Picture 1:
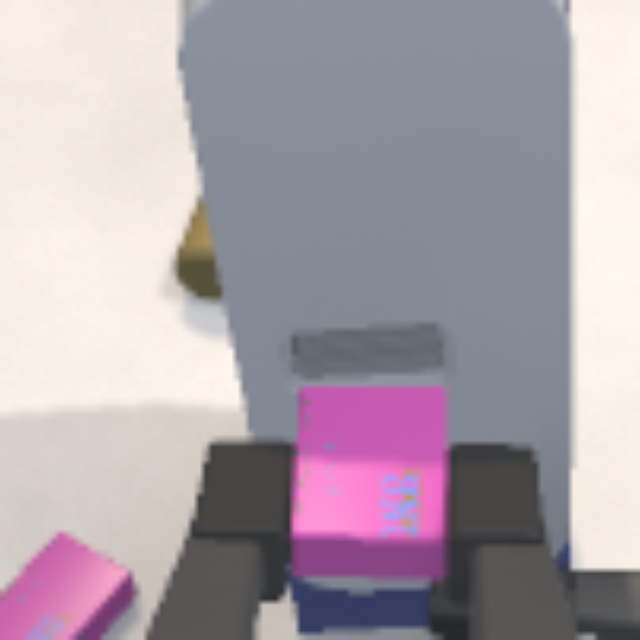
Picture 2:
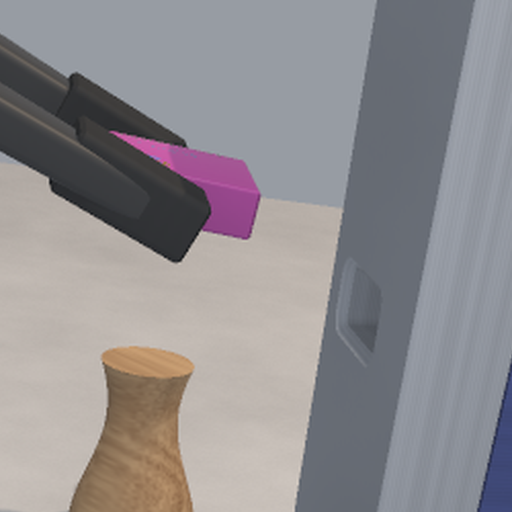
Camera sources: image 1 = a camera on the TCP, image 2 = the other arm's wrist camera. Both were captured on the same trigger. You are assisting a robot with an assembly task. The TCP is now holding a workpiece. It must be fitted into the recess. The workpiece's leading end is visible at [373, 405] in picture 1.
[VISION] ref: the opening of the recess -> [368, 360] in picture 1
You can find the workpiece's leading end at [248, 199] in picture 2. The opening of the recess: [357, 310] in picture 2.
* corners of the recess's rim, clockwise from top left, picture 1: [289, 341], [441, 331], [444, 379], [297, 389]
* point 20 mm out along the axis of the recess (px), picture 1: [372, 499]
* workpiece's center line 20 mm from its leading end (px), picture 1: [368, 550]
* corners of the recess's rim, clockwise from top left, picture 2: [346, 264], [379, 298], [368, 360], [337, 322]
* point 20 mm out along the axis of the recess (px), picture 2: [219, 299]
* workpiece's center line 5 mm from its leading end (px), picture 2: [211, 192]
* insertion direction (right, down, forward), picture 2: [0.97, 0.03, 0.25]
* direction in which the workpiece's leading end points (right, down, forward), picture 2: [0.96, 0.13, 0.26]
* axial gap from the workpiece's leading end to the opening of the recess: 18.1 mm
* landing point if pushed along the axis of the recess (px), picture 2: [376, 212]
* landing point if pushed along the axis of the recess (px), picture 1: [369, 278]
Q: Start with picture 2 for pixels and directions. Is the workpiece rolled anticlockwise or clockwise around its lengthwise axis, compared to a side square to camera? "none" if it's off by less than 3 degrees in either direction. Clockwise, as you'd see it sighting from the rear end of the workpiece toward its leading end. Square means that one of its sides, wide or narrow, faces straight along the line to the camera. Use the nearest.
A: clockwise
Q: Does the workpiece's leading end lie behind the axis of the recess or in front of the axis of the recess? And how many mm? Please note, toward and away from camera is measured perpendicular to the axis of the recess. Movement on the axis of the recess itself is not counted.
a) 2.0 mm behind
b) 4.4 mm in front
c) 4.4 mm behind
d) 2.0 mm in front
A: b
